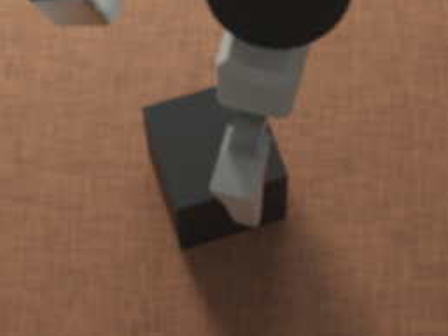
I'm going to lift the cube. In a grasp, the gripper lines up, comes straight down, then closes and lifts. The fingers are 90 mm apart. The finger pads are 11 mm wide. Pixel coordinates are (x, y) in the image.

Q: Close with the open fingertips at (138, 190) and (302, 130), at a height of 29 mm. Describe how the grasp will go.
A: It's held firmly, and lifts cleanly.
